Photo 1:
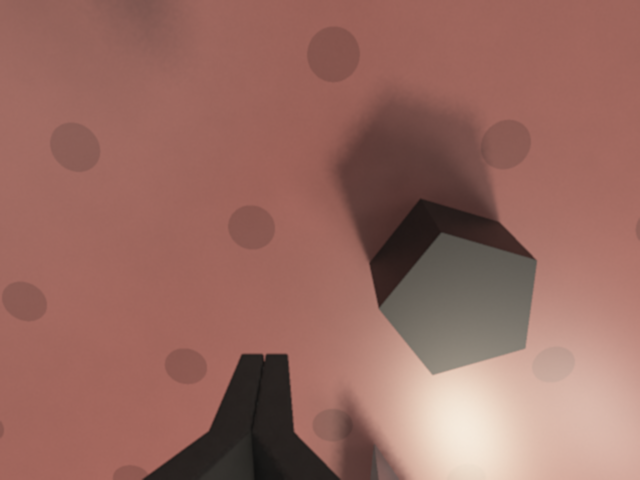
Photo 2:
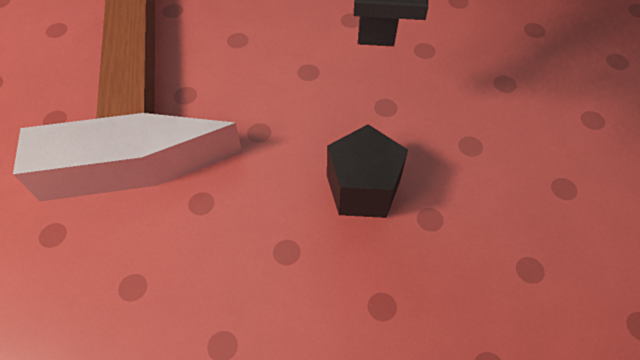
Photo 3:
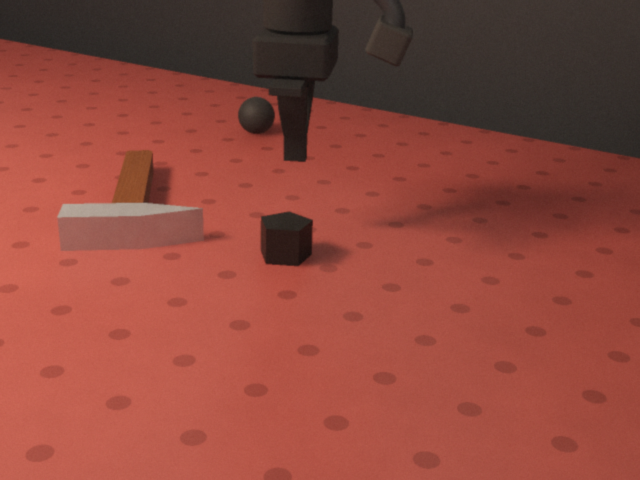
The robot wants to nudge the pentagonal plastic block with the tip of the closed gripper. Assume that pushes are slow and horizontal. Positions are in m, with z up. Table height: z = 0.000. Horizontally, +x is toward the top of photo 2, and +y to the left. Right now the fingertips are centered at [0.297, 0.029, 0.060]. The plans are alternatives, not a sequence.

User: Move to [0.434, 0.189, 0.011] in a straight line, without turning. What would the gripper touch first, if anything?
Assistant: The hammer

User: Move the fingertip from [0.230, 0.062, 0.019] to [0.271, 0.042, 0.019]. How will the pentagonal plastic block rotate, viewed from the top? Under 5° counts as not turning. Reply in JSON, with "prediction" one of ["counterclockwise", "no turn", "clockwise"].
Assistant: {"prediction": "clockwise"}

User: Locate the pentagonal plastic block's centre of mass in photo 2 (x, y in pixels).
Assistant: [365, 174]

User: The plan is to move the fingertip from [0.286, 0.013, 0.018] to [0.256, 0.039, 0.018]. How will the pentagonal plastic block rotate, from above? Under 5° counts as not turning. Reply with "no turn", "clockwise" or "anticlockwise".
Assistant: anticlockwise

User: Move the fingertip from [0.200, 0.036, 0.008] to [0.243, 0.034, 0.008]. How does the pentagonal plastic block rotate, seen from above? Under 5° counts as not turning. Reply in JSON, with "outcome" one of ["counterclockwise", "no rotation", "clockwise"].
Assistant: {"outcome": "no rotation"}

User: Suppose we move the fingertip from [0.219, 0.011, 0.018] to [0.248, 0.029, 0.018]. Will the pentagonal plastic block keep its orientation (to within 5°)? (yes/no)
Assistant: yes

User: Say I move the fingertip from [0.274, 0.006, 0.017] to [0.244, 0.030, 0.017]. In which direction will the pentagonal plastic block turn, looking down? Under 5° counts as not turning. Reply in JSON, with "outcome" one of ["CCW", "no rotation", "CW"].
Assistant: {"outcome": "CW"}

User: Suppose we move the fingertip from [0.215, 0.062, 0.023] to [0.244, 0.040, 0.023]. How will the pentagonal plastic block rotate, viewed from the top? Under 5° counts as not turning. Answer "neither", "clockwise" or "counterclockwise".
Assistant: neither

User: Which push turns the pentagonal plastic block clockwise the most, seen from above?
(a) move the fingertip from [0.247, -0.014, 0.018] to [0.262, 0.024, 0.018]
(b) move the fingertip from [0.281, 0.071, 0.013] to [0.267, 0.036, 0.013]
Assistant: (b)
